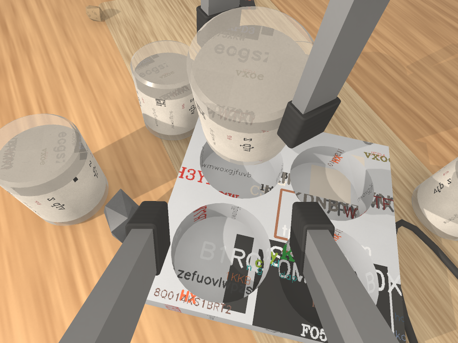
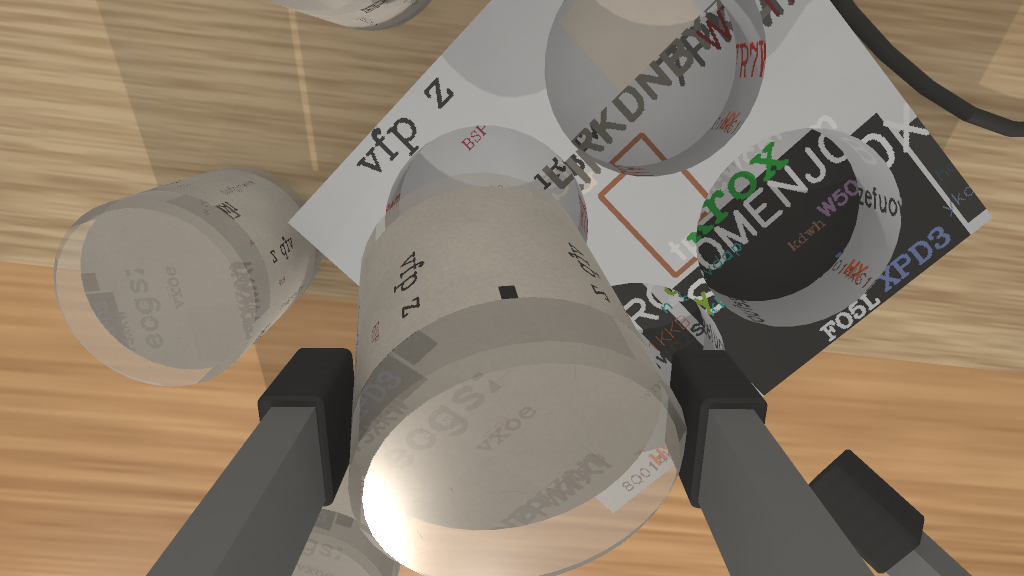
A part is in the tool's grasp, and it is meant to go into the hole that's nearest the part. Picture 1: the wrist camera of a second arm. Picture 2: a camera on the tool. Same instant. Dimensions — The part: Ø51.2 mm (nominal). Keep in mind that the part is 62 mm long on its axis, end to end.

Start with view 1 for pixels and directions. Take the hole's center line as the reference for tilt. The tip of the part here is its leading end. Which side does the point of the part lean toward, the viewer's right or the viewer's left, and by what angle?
The viewer's right, 2°
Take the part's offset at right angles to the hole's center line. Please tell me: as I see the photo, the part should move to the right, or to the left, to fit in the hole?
To the right
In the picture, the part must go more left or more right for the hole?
More right
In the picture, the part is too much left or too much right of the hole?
Too much left
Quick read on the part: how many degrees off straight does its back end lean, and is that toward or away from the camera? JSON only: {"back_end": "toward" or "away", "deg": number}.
{"back_end": "toward", "deg": 17}
